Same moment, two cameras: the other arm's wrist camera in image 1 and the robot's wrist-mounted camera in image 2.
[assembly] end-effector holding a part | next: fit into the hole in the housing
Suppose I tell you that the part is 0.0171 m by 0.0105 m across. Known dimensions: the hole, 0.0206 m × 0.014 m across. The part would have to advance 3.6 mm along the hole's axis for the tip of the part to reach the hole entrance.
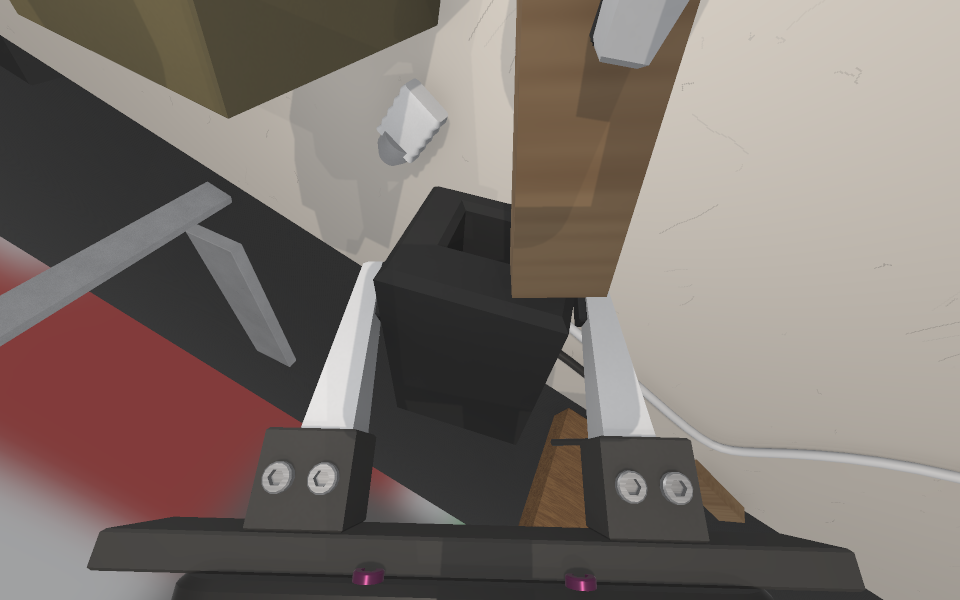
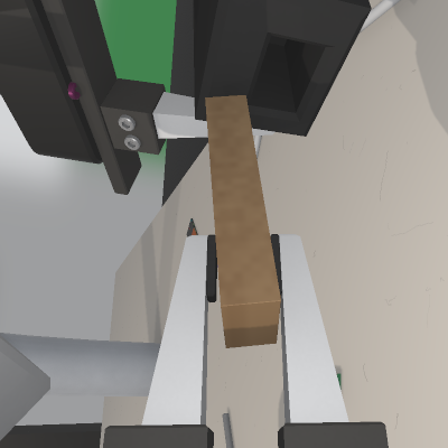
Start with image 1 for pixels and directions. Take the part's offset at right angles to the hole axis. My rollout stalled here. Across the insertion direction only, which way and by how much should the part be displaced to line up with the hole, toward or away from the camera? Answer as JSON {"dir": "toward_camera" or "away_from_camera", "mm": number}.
{"dir": "away_from_camera", "mm": 13}

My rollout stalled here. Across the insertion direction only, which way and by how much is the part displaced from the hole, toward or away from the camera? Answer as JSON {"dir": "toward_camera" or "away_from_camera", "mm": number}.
{"dir": "toward_camera", "mm": 13}

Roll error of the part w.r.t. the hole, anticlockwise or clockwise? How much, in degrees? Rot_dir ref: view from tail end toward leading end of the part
Anticlockwise, 14.9 degrees

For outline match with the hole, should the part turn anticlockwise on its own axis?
No

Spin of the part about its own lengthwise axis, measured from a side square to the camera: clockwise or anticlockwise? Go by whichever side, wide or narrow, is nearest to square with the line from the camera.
Anticlockwise

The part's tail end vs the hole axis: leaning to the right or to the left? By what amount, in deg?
Left, 7.6 degrees

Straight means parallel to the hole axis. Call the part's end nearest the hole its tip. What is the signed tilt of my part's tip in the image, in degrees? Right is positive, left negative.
7.6°
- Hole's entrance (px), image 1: [500, 233]
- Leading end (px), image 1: [555, 277]
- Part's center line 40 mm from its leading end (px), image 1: [594, 26]
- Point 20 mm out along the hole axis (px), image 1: [515, 150]
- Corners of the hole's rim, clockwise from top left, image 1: [466, 205], [550, 226], [540, 266], [446, 242]
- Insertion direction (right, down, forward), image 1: [-0.09, 0.63, 0.77]
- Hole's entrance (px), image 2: [285, 82]
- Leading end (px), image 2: [227, 124]
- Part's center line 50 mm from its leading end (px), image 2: [244, 273]
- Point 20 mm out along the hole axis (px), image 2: [294, 139]
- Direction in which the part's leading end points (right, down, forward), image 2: [-0.10, -0.81, 0.58]
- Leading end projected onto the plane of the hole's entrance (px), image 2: [226, 115]
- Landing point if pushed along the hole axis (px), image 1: [551, 289]
